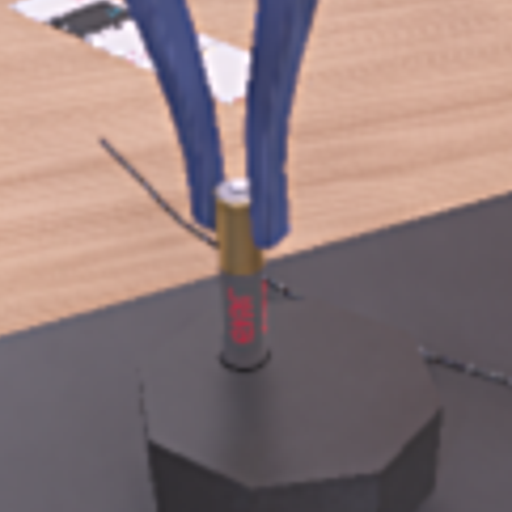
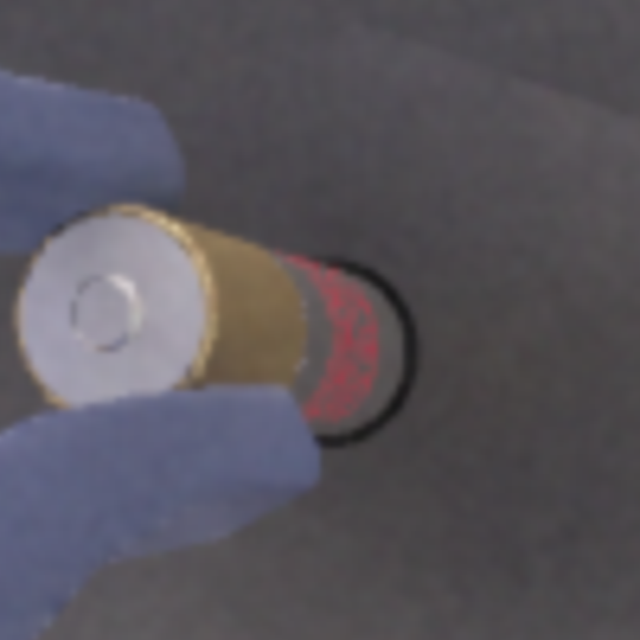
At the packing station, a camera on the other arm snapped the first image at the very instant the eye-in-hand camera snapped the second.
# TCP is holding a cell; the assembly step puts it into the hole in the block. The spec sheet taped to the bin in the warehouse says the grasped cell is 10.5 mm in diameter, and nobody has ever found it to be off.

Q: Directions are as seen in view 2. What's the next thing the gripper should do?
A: It's lined up and straight, so push it straight in.
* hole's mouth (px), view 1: [244, 356]
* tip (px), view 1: [244, 355]
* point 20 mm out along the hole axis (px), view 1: [242, 285]
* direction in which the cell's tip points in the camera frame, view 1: [0.01, 0.75, 0.66]
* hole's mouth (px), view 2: [328, 353]
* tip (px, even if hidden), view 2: [327, 353]
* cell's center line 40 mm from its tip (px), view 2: [136, 318]
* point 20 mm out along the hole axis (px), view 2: [245, 338]
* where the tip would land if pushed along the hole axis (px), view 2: [328, 353]
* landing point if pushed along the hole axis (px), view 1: [244, 356]
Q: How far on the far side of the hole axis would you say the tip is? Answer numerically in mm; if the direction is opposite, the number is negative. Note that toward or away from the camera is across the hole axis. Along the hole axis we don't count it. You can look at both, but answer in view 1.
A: 0.0
